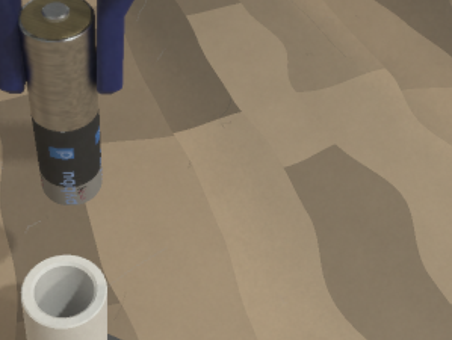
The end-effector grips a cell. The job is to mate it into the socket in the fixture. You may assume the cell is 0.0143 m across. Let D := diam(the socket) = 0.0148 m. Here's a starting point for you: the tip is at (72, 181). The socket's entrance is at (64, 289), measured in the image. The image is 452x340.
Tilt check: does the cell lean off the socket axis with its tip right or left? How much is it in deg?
Right, 2°

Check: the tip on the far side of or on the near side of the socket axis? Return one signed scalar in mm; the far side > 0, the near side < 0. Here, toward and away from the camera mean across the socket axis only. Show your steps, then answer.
Tip at (72, 181), socket at (64, 289)
Gap along the axis ≈ 23.8 mm
Pushed straight in, it lands at (75, 244)
Its miss has a component of 43.1 px to the far side
Scale that way ≈ 3.29 px/mm
Offset = 43.1 / 3.29 = 13.1 mm
Answer: 13.1

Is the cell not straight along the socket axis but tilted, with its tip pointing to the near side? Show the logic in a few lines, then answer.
If it were straight, the cell would be seen about 43° from end-on
It's seen about 38° from end-on
Its tail end leans 43 - 38 = 5° to the near side, so its tip points to the far side
Answer: No

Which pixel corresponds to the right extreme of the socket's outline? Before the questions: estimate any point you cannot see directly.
(94, 286)

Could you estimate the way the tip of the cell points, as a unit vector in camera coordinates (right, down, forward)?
[-0.01, 0.70, 0.72]

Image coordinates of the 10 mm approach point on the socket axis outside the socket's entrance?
(62, 264)

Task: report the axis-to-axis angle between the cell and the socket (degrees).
6°
